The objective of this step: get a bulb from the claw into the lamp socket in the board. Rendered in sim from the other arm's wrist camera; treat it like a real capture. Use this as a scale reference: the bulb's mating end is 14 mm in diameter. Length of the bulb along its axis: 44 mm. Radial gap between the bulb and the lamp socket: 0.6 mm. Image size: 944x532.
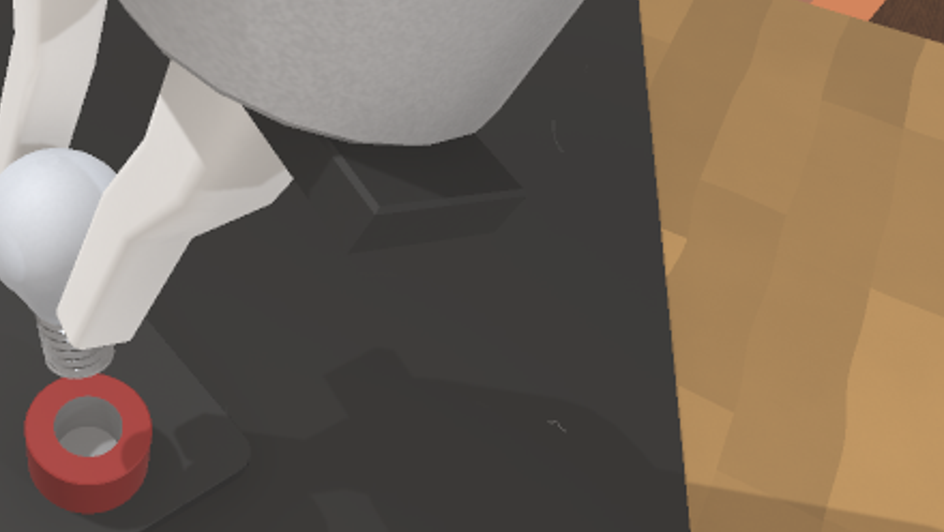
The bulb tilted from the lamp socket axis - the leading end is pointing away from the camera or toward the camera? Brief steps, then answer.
If it were straight, the bulb would be seen about 34° from end-on
It's seen about 47° from end-on
Its upper end leans 47 - 34 = 13° away from the camera, so its leading end points toward the camera
Answer: toward
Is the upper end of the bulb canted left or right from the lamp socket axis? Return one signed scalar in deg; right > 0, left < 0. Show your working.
Leading end at (79, 355)
30 mm back along its center line: (58, 229)
If it were straight, that would be at (79, 255)
The difference has a component of 21.0 px left
At about 5.9 px/mm, that's 21.0 / 5.9 = 3.6 mm
Its upper end leans asin(3.6 / 30) = 7° that way, so its leading end points right
Answer: -7
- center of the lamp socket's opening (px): (88, 425)
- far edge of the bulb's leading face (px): (80, 332)
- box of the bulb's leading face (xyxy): [45, 332, 114, 380]
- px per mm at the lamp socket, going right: 4.5
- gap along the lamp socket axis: 29.1 mm
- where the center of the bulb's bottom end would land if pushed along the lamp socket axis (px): (80, 428)
